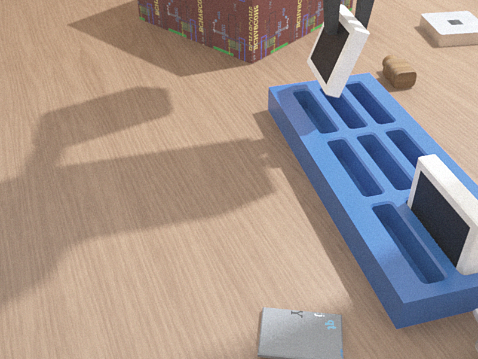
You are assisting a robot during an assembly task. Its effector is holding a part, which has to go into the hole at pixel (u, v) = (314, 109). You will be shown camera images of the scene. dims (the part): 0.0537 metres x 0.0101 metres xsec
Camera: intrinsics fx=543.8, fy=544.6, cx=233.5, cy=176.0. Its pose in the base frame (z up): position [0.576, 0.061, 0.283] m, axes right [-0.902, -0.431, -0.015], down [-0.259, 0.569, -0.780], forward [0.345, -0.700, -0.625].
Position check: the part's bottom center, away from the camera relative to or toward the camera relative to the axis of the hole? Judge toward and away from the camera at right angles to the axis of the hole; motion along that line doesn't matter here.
away
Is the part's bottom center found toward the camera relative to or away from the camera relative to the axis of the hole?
away
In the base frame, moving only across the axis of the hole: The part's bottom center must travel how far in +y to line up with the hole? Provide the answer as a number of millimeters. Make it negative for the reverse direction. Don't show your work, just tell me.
13
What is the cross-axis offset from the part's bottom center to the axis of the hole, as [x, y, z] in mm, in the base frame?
[-0.6, 13.2, 0.0]
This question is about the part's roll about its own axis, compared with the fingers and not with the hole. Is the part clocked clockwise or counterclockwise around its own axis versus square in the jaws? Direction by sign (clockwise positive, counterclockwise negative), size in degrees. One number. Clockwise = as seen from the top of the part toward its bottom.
7
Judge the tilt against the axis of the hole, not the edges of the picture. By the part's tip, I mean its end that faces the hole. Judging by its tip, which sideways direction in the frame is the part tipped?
Left
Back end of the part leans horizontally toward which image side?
Right
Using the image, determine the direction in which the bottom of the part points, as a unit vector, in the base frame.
[0.25, 0.24, -0.94]
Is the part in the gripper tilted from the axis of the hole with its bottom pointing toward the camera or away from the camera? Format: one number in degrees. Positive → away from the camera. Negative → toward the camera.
-10
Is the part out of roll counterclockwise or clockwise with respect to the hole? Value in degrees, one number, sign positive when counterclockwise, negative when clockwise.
-8
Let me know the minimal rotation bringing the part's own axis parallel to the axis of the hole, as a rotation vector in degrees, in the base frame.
[-14, 15, 0]
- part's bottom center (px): (321, 79)
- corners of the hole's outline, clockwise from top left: (292, 91), (308, 88), (338, 130), (321, 133)
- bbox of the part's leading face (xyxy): [307, 62, 337, 98]
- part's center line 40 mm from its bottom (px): (346, 23)
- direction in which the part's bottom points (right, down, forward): [-0.32, 0.80, 0.50]
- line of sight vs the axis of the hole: 59°
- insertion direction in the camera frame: [0.01, 0.78, 0.63]
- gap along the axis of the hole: 16 mm
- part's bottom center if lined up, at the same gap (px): (316, 88)
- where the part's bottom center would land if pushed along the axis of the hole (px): (319, 100)
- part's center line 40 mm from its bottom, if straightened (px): (327, 22)
